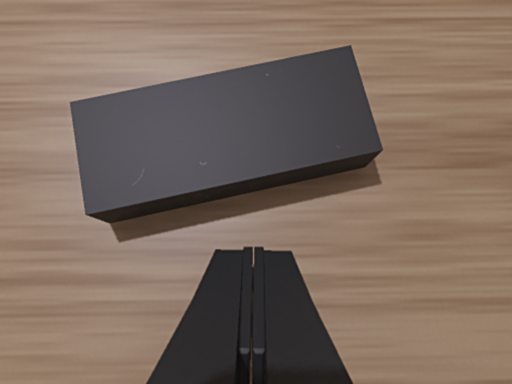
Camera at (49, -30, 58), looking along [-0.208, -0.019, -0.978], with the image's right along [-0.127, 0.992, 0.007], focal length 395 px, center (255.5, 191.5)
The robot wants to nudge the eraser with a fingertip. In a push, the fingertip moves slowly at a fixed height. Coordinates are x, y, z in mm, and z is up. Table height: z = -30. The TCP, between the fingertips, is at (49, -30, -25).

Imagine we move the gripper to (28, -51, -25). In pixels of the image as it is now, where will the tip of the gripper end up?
(174, 165)

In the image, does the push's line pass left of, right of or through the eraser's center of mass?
Left of it

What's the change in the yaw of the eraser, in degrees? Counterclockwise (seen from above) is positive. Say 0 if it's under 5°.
-25
